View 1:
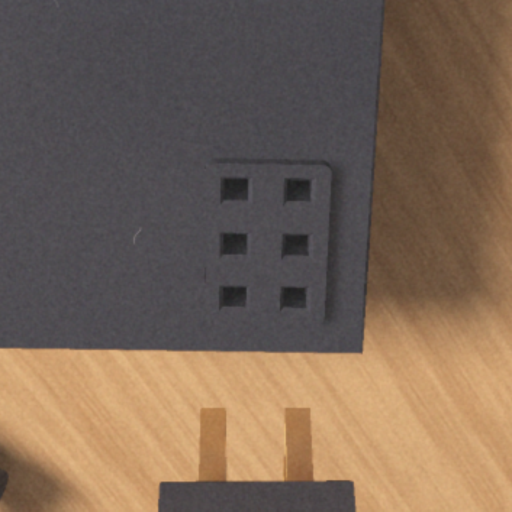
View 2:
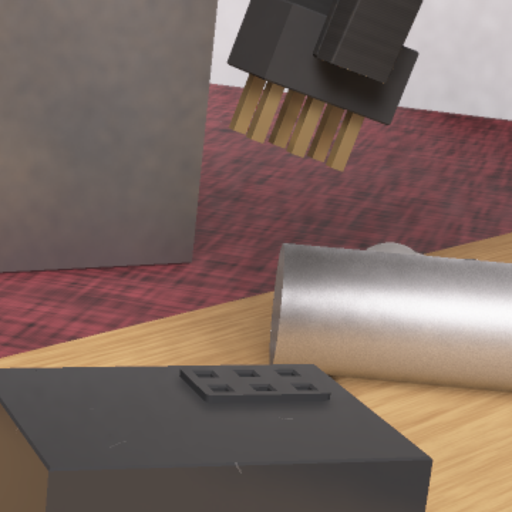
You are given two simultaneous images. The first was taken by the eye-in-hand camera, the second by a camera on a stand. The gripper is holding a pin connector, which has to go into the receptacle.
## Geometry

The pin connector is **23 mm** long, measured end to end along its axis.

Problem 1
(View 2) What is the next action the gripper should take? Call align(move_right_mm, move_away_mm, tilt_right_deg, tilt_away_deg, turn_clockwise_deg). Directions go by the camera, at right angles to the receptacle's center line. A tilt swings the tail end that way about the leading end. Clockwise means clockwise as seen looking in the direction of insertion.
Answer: align(-0.7, 1.4, -15, -7, 1)
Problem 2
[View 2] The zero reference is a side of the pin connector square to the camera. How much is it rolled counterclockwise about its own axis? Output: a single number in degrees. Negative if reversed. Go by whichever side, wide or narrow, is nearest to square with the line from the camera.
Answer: +25.8
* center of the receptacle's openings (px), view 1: x=266, y=246
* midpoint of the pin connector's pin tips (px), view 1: x=254, y=463
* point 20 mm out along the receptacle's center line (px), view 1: x=268, y=334
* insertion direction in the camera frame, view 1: [0.00, -0.41, 0.91]
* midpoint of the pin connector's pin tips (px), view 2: x=285, y=149
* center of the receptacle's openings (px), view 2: x=254, y=380
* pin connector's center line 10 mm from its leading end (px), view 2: x=307, y=94
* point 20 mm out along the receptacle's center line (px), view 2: x=267, y=273
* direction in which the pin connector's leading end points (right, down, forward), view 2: [-0.34, 0.91, 0.23]
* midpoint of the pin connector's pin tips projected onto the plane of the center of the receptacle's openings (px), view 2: x=258, y=383
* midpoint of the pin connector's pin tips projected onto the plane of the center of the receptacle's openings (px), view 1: x=254, y=247
